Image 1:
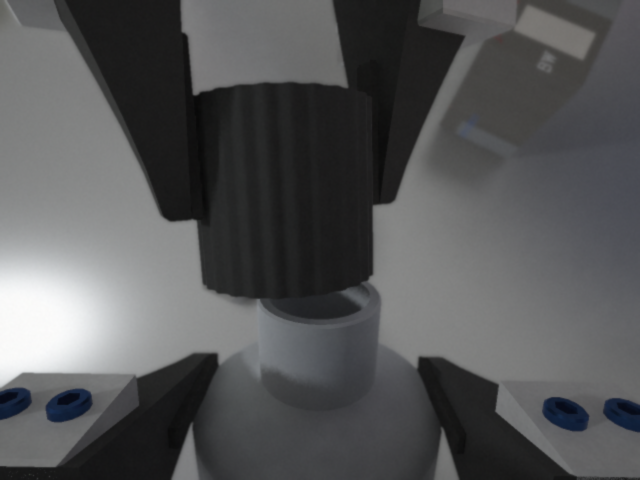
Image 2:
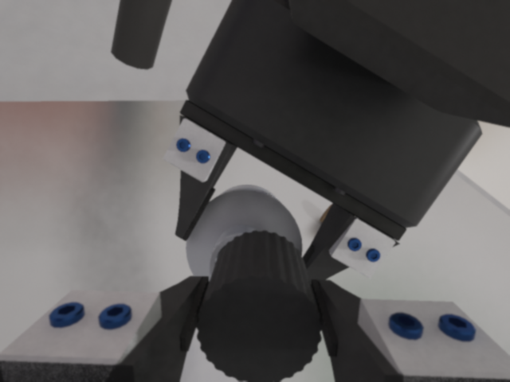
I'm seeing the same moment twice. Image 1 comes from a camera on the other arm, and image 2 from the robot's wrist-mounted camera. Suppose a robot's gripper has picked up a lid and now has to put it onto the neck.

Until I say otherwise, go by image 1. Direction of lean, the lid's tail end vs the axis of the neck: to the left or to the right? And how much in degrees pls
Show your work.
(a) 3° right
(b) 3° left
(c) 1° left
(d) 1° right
Leading end at (289, 272)
20 mm back along its center line: (283, 159)
If it were straight, that would be at (288, 160)
The difference has a component of 5.5 px to the left
At about 5.96 px/mm, that's 5.5 / 5.96 = 0.9 mm
Its tail end leans asin(0.9 / 20) = 3° that way, so its leading end points to the right
Answer: b

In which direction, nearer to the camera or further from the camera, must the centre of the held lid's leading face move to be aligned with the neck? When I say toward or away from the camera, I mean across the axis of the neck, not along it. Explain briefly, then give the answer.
Image 1: leading end at (289, 272), neck at (319, 292)
Image 2: leading end at (260, 272), neck at (242, 266)
Let g be the gap along the axis, d the offset away from image 1's camera, and s the offset to the right in image 1
s ≈ -5.6 mm
In image 1 it looks 3.6 mm out along the axis: 0.89 g + 0.45 d + 0.02 s = 3.6
In image 2 it looks 1.3 mm out along the axis: 0.31 g + 0.88 d - 0.35 s = 1.3
Solving: g = 5.5 mm, d = -2.7 mm
Answer: Further

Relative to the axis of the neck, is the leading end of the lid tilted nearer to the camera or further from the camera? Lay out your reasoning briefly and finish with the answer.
If it were straight, the lid would be seen about 66° from end-on
It's seen about 76° from end-on
Its tail end leans 76 - 66 = 10° further from the camera, so its leading end points nearer to the camera
Answer: Nearer
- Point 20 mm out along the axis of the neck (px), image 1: (321, 190)
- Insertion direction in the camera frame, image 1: [-0.02, 0.95, 0.32]
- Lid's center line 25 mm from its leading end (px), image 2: (259, 321)
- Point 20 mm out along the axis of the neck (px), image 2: (239, 288)
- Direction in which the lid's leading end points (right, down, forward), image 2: [0.03, -0.23, 0.97]
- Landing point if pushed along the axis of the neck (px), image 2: (259, 267)
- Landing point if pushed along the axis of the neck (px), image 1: (289, 299)

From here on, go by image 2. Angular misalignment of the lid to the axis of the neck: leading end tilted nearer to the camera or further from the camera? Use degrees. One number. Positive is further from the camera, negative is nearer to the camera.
-10

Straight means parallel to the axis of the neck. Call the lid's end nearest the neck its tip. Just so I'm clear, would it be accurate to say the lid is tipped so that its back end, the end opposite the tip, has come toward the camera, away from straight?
No
